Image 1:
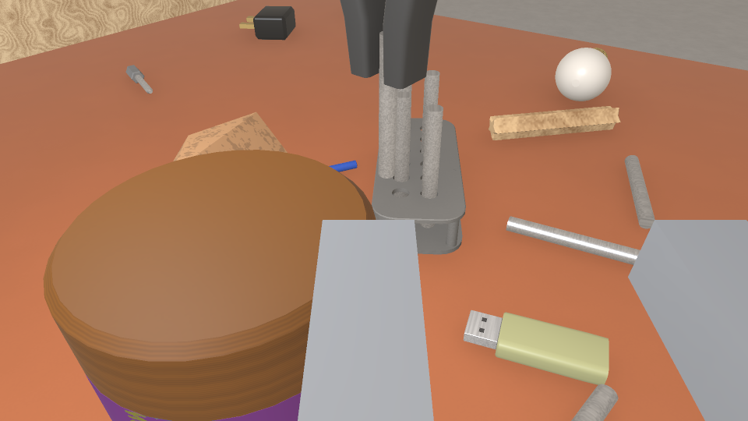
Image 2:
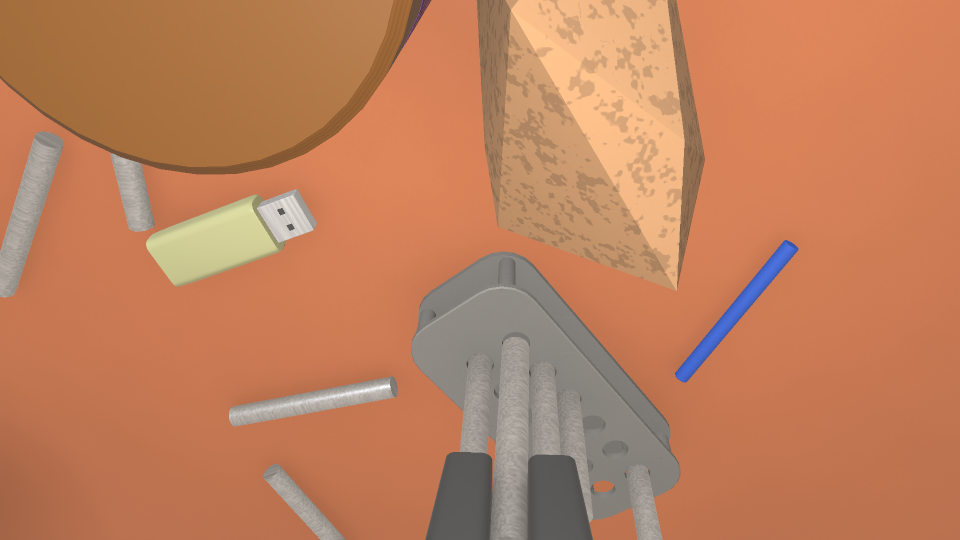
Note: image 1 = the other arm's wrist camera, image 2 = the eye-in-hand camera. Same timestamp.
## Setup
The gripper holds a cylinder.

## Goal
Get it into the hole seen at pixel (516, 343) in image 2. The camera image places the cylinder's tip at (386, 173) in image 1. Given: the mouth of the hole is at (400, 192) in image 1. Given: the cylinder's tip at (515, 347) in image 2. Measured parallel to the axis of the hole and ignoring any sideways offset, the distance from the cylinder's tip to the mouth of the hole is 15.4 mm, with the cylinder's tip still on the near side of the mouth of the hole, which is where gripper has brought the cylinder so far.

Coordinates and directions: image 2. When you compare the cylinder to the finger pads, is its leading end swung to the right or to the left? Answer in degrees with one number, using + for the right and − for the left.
+1
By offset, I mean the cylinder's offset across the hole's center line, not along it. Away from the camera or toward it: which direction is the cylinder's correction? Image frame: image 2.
Away from the camera.
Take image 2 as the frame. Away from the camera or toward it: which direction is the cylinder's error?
Toward the camera.
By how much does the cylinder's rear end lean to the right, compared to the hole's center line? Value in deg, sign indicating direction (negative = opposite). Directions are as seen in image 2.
-1
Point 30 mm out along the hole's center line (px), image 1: (402, 134)
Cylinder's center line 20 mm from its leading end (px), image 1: (387, 132)
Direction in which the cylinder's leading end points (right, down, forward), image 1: [0.00, 0.80, 0.60]
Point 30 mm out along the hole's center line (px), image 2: (515, 417)
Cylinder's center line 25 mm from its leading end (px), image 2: (513, 415)
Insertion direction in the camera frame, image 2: [0.06, -0.53, 0.85]
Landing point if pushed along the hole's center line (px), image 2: (515, 313)
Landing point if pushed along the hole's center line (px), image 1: (386, 203)
